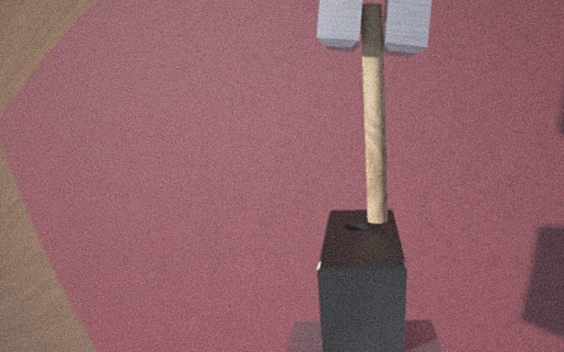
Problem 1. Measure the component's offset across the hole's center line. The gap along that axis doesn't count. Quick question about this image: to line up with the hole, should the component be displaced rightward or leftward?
It should be displaced leftward.
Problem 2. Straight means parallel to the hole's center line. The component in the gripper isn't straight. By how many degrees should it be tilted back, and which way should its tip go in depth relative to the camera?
2°, tip away from the camera
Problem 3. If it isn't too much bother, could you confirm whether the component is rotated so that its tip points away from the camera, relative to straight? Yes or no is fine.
No
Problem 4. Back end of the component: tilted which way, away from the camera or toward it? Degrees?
Away from the camera, 2°
